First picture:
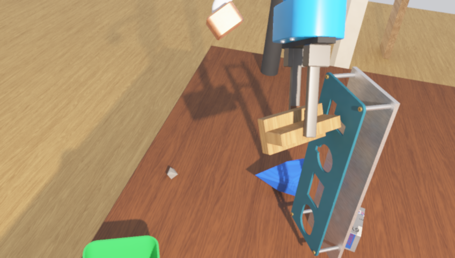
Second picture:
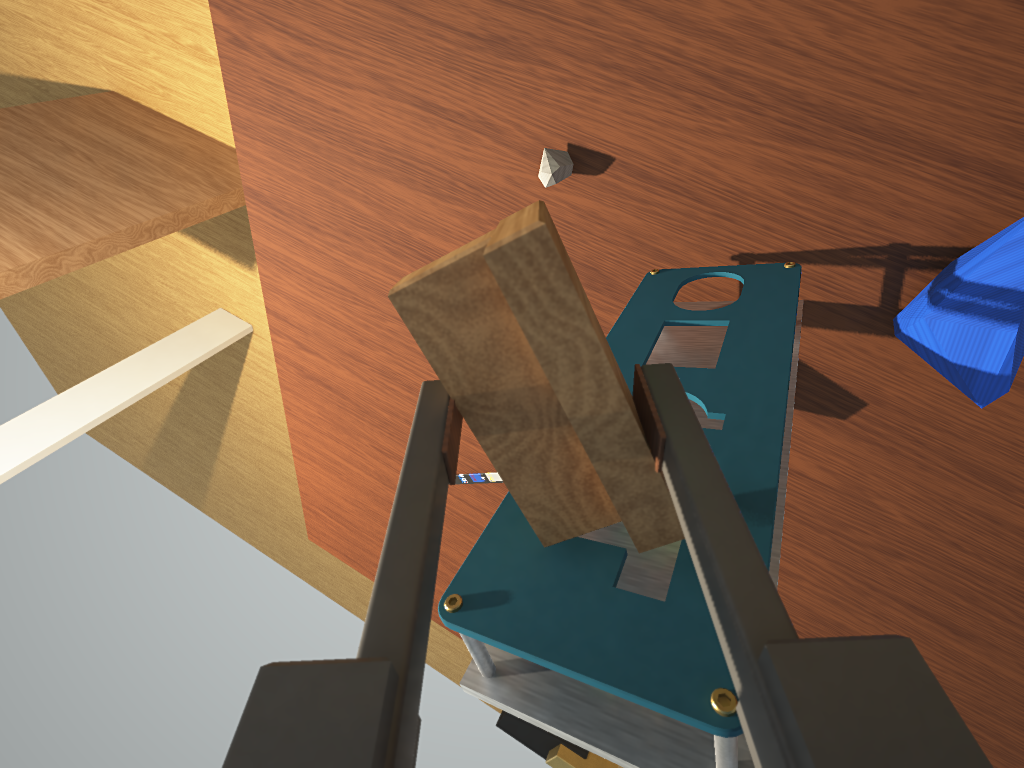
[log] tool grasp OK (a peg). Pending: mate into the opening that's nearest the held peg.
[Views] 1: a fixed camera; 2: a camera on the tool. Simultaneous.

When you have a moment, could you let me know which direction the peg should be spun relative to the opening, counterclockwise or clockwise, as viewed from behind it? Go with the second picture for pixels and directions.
Clockwise
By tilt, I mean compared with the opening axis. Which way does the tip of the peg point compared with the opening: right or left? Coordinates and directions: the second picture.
Right
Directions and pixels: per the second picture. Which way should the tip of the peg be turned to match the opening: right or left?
Left
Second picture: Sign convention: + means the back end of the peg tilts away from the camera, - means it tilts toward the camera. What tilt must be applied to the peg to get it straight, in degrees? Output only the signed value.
-7
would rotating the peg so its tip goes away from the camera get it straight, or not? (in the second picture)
yes
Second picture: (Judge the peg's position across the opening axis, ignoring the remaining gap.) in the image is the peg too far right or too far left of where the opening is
too far left
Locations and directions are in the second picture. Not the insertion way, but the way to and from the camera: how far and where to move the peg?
3.3 mm farther from the camera
